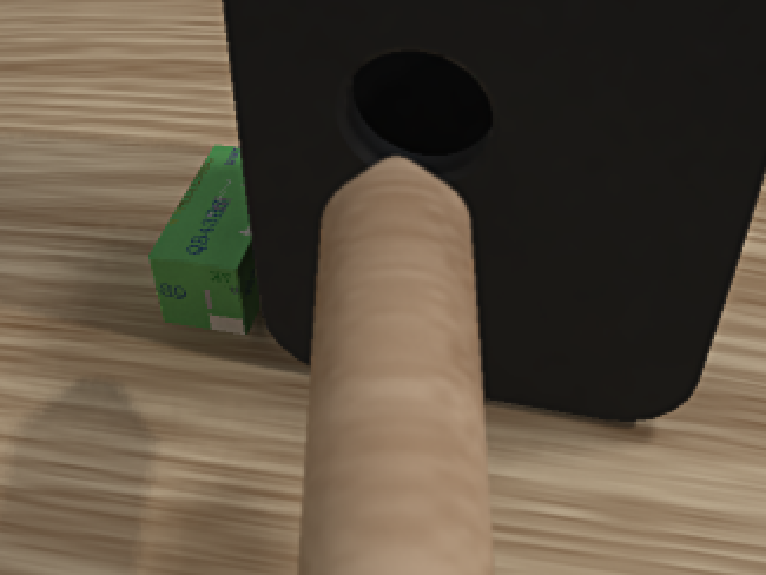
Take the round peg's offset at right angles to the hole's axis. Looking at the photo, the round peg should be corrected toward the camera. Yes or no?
No
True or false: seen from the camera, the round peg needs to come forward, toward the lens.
False
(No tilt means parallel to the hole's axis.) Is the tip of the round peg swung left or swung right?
It's swung left.
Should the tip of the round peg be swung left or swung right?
It should be swung right.
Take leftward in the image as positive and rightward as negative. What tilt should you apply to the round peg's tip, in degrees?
-12°
